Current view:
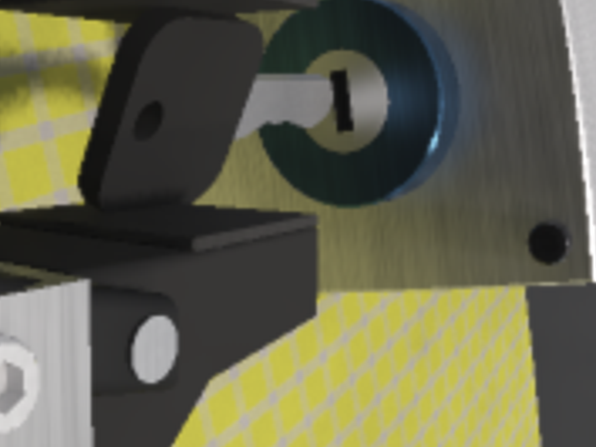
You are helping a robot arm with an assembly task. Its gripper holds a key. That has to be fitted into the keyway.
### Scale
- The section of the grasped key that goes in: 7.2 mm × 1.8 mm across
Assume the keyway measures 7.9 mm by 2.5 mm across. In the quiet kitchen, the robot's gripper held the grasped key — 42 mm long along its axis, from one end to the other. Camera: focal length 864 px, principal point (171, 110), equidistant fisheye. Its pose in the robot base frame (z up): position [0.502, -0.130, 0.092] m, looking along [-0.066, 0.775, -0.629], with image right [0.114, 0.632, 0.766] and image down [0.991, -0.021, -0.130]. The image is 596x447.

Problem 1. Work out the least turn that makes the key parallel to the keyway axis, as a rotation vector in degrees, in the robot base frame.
[3, 0, -1]
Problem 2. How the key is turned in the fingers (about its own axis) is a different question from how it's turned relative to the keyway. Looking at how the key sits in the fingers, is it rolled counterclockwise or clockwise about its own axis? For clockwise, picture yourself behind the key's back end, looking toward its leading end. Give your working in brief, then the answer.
Across its leading end, its midline runs from (321, 111) to (327, 95)
Square in the fingers, that would run from (325, 111) to (324, 94)
So it's rolled about 24° clockwise
Final answer: clockwise
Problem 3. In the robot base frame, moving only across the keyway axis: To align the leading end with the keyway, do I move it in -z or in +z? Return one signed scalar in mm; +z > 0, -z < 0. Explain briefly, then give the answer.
Move down in the image ≈ -0.2 mm, along [0.99, 0.00, -0.11]
Move away from the camera ≈ -1.4 mm, along [-0.11, 0.00, -0.99]
z: -0.2 × -0.11 + -1.4 × -0.99 = 1.4 mm
Final answer: 1.4
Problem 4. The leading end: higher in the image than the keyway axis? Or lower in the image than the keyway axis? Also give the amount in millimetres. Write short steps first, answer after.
Leading end at (324, 103), keyway at (341, 100)
Gap along the axis ≈ 1.9 mm
Pushed straight in, it lands at (332, 103)
Its miss has a component of 1.9 px down in the image
Scale that way ≈ 7.76 px/mm
Offset = 1.9 / 7.76 = 0.2 mm
Final answer: 0.2 mm lower
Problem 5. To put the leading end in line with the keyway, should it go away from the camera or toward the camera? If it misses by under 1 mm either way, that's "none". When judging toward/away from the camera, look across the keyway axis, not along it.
toward
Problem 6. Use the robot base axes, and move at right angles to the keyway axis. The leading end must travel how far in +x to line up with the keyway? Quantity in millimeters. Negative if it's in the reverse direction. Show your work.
Move down in the image ≈ -0.2 mm, along [0.99, 0.00, -0.11]
Move away from the camera ≈ -1.4 mm, along [-0.11, 0.00, -0.99]
x: -0.2 × 0.99 + -1.4 × -0.11 = 0.0 mm
Final answer: 0.0
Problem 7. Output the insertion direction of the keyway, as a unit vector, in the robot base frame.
[0.00, 1.00, 0.00]
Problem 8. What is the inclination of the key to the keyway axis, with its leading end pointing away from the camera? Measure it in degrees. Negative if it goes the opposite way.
3
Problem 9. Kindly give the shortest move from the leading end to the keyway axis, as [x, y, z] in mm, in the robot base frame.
[-0.1, 0.0, 1.5]
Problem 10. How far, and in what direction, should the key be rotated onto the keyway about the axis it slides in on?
32 degrees counterclockwise
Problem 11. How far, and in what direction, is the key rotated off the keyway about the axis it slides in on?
32 degrees clockwise
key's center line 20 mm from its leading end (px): (243, 108)
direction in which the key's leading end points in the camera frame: [0.59, -0.04, 0.81]
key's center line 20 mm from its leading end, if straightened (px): (234, 105)
